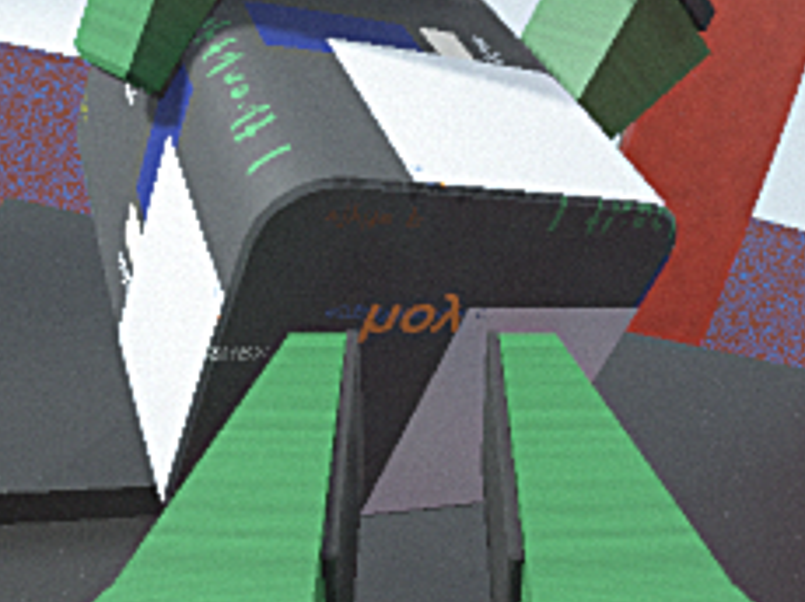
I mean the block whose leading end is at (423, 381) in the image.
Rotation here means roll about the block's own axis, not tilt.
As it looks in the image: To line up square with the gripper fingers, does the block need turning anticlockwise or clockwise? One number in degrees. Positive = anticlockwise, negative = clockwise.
-29
